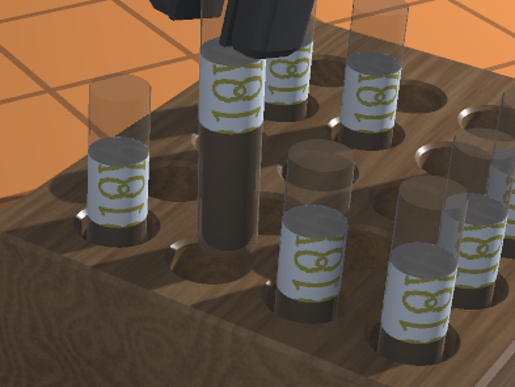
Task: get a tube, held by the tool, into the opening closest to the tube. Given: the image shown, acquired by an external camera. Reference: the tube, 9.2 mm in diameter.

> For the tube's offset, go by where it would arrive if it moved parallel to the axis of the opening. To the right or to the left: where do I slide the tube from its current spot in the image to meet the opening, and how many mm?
To the left, 2.5 mm
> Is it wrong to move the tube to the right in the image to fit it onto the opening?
Yes
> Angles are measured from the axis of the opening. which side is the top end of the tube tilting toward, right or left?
left
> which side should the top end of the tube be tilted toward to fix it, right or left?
right
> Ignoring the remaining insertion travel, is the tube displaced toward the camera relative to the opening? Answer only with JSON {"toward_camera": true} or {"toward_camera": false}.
{"toward_camera": false}
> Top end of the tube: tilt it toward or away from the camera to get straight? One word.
away
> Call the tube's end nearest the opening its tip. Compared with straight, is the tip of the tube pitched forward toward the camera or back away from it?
The tip is pitched back away from the camera.
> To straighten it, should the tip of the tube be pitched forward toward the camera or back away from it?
The tip should be pitched forward toward the camera.
